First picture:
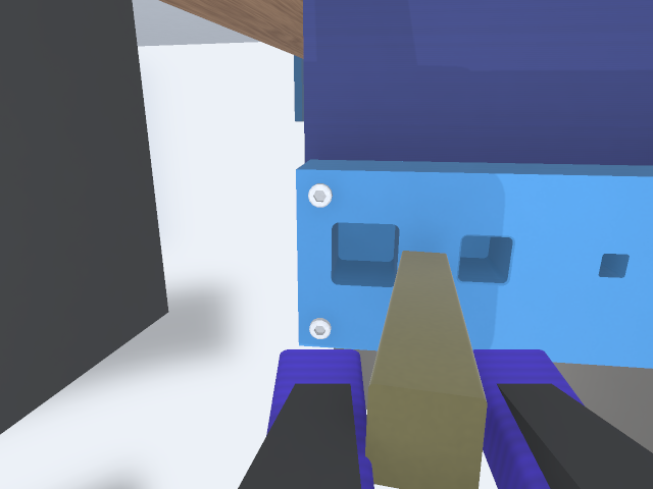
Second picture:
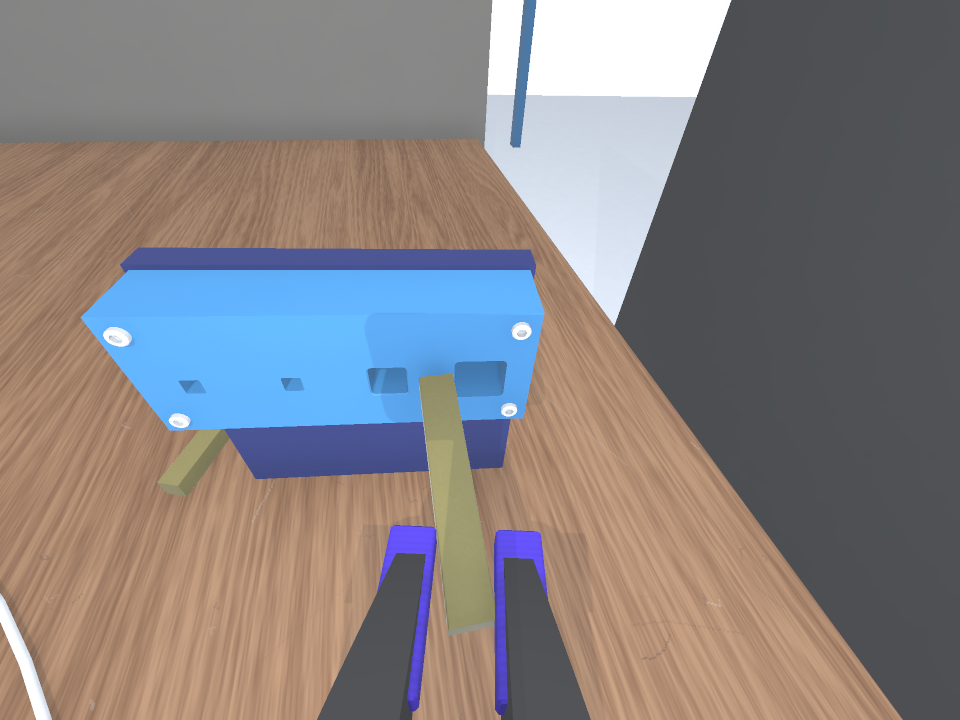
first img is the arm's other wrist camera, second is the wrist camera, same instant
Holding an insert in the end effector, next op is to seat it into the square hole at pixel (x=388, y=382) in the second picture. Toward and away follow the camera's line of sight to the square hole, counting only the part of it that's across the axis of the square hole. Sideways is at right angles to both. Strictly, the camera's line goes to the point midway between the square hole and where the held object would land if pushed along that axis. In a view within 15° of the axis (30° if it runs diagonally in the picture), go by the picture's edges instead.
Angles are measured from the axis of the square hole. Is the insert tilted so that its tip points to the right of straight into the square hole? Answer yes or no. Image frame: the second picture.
no

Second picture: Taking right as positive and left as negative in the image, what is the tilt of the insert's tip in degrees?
-6.9°

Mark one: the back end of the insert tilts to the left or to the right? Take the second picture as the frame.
right

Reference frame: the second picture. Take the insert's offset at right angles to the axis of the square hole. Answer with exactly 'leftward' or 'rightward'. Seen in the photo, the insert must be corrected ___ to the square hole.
leftward

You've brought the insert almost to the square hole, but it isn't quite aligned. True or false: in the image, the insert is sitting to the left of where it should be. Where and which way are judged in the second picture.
False

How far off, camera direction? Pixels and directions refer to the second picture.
3.5 mm too close to the camera.

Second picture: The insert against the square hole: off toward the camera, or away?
toward the camera

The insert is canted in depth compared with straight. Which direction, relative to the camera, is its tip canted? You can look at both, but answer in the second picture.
Toward the camera

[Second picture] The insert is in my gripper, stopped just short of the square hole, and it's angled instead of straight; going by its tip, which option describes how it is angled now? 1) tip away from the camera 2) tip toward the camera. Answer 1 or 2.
2
